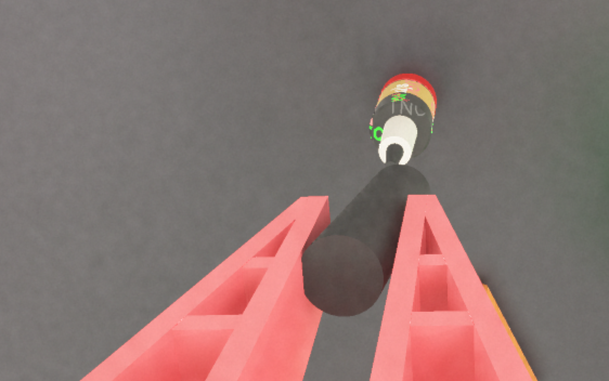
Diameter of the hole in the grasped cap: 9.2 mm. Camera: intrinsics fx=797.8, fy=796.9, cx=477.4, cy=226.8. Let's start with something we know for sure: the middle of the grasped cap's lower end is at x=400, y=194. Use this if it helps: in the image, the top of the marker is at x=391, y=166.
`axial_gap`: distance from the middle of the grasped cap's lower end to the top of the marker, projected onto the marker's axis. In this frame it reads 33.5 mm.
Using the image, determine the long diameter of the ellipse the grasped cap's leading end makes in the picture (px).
62
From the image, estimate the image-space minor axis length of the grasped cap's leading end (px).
58
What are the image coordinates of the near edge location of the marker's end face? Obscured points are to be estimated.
x=392, y=161
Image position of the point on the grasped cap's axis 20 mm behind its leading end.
x=379, y=223
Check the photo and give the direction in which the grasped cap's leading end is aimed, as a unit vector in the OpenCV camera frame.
[0.08, -0.28, 0.96]
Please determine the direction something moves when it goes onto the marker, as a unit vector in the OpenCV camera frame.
[-0.01, -0.41, 0.91]
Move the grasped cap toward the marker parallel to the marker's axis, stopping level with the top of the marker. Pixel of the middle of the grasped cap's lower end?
x=412, y=138
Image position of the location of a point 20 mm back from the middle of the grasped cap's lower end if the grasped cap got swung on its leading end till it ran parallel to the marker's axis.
x=391, y=239
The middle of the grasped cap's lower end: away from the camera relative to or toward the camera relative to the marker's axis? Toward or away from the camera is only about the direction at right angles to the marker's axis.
toward
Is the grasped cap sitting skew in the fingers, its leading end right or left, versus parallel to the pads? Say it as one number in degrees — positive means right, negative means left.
5.5
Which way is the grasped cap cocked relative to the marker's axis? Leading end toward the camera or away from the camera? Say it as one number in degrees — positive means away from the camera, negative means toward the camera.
6.4
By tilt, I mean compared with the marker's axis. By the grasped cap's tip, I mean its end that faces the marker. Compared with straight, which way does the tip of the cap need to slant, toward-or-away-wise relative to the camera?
Toward the camera
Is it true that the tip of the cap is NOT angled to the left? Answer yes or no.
yes
